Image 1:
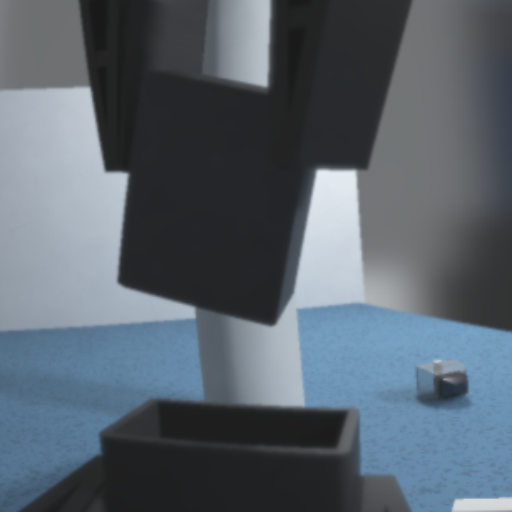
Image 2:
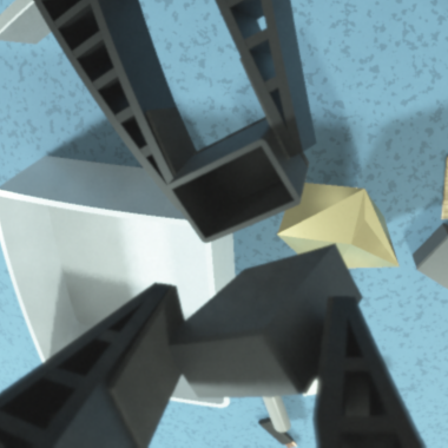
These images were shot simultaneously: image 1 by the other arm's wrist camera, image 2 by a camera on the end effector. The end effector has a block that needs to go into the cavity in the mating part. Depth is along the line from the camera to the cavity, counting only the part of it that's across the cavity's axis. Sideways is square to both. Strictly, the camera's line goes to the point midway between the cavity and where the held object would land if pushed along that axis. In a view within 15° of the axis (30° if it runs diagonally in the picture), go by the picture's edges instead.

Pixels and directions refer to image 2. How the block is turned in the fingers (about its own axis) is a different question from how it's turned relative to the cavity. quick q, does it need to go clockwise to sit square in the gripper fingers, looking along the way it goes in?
yes
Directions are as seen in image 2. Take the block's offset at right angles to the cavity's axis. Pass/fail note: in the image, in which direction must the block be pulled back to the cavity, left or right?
Left
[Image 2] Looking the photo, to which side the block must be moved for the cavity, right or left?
Left
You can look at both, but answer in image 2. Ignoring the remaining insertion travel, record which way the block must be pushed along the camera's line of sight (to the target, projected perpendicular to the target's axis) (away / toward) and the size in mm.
Toward, 7.2 mm
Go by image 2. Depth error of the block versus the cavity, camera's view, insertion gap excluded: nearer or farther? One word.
farther
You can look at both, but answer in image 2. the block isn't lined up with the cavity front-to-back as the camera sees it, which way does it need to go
forward, toward the camera
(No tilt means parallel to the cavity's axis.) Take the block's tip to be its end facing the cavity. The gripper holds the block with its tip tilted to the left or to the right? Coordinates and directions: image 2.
The tip is tilted to the right.
